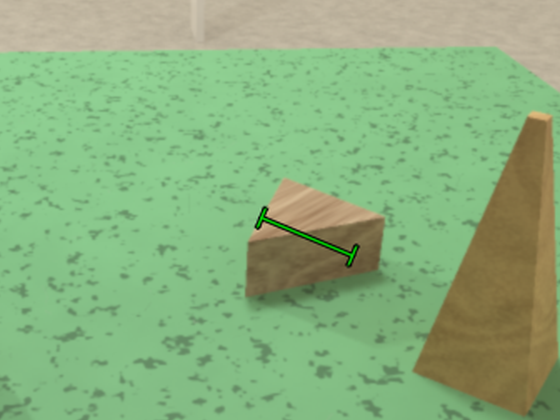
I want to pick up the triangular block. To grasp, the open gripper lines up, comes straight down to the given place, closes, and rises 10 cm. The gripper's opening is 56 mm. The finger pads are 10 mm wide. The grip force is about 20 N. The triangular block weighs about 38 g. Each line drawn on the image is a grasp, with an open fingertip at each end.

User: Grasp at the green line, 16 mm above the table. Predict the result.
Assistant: It's held firmly, and lifts cleanly.
